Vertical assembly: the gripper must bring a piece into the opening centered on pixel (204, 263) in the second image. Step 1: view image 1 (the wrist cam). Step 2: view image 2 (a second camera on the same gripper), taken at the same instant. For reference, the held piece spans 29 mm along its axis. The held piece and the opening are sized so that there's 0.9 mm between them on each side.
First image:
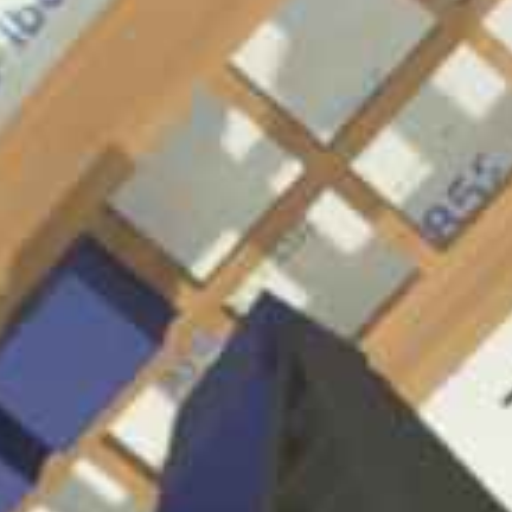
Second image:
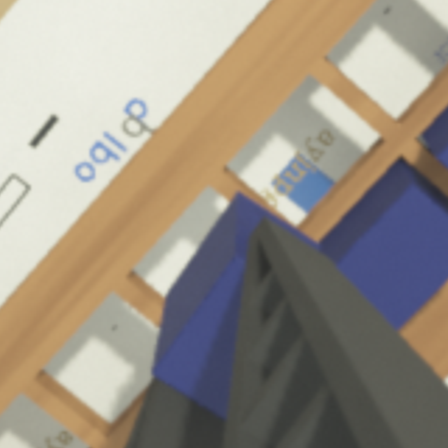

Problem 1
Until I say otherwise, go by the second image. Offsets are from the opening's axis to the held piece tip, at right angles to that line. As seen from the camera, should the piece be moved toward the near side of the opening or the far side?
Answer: far

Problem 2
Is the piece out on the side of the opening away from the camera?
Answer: No

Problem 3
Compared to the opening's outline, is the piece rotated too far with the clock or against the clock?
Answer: against

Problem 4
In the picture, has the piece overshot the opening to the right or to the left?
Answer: It has overshot to the right.

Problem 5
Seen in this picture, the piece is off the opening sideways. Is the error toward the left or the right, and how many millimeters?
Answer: Toward the right, 5.8 mm

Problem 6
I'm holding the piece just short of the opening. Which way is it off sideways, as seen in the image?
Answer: Right.
